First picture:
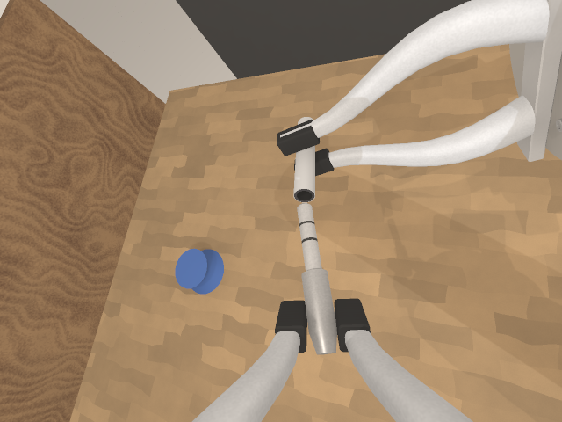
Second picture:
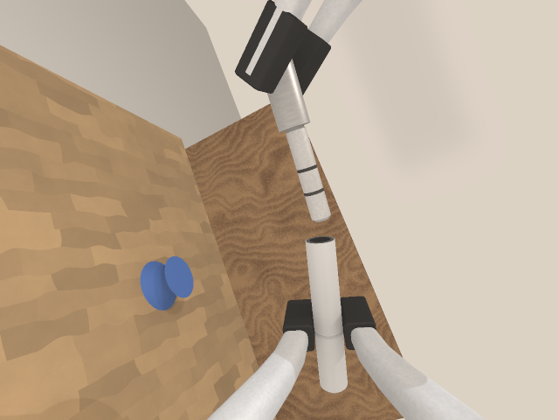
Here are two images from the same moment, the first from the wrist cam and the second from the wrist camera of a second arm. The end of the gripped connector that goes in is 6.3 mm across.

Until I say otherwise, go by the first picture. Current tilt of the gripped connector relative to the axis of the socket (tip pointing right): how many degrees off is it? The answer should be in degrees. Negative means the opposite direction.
-8.8
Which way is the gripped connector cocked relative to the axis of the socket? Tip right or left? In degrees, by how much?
8.8 deg left
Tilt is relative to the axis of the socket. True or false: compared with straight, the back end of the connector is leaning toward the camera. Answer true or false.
false
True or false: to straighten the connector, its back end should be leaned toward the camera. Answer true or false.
true
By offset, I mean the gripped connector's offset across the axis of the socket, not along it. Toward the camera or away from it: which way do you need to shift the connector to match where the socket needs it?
Away
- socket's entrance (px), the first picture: (304, 195)
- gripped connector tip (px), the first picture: (304, 205)
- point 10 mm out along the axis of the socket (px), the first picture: (303, 213)
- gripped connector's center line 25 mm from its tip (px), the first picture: (312, 260)
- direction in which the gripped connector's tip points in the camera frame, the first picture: [-0.09, -0.86, 0.50]
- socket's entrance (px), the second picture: (320, 239)
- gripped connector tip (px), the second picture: (322, 219)
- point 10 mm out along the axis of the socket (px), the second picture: (317, 209)
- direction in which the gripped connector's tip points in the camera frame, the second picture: [0.30, 0.93, 0.19]
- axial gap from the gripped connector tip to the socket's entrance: 0.0067 m
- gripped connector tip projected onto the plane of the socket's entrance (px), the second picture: (323, 239)
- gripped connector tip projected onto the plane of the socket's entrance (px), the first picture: (304, 193)
